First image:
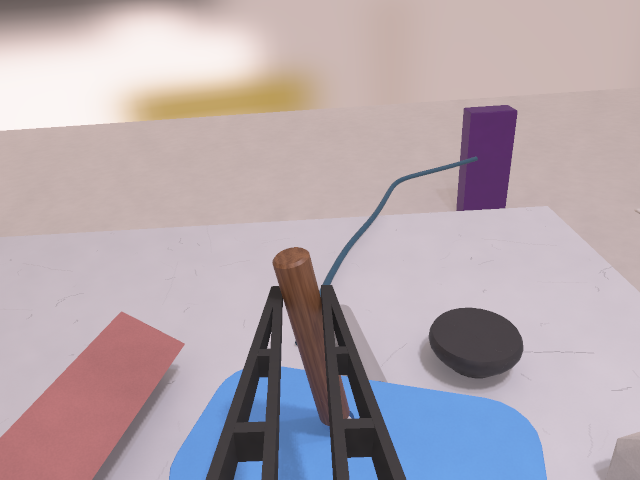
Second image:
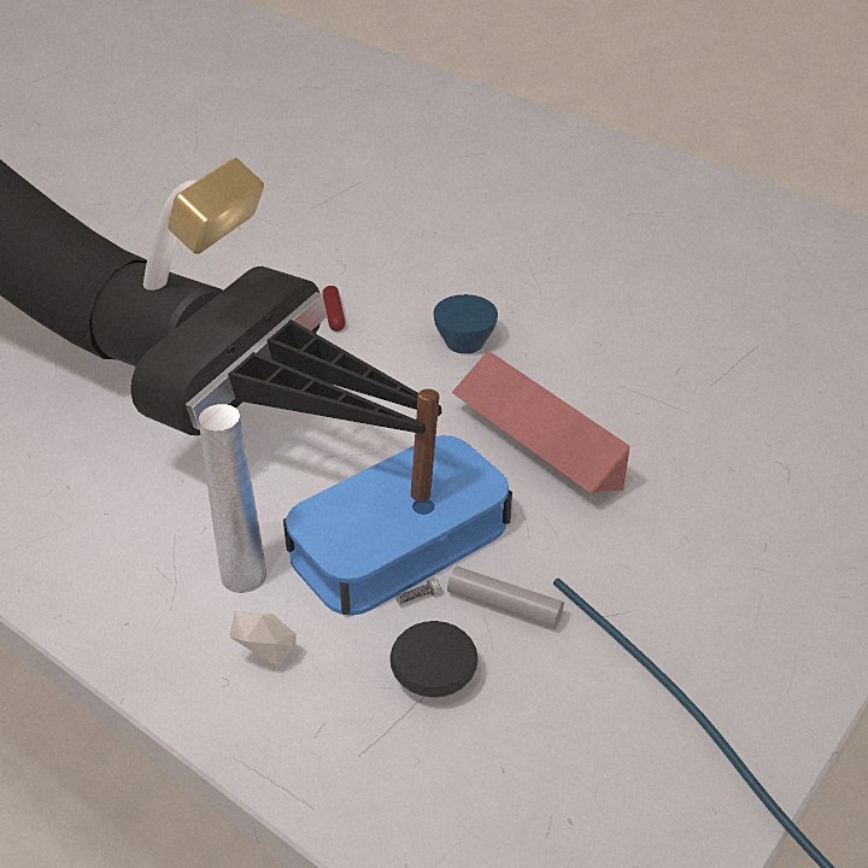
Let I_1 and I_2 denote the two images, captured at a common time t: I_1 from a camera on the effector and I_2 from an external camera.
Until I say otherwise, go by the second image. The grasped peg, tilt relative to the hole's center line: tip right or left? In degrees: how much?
4 degrees left

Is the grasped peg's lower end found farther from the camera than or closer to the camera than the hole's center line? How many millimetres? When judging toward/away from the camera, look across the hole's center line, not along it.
2.4 mm farther

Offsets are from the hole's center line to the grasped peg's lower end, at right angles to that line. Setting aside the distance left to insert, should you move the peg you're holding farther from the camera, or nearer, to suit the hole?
Nearer

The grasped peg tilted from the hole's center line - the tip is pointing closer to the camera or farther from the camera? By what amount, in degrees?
7 degrees closer

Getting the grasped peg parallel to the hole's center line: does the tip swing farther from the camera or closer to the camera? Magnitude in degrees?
7 degrees farther

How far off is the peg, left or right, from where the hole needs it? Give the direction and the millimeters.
1.8 mm left
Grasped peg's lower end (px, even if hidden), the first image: (334, 414)
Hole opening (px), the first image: (337, 419)
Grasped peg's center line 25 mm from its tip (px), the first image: (321, 365)
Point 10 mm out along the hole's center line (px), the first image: (336, 400)
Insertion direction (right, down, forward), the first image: [0.07, 0.89, 0.46]
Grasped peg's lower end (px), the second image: (420, 496)
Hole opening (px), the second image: (423, 506)
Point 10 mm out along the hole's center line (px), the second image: (423, 494)
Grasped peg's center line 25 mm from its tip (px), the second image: (423, 461)
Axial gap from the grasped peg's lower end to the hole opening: 5.9 mm
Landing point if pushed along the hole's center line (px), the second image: (420, 503)
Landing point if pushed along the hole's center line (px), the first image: (335, 425)
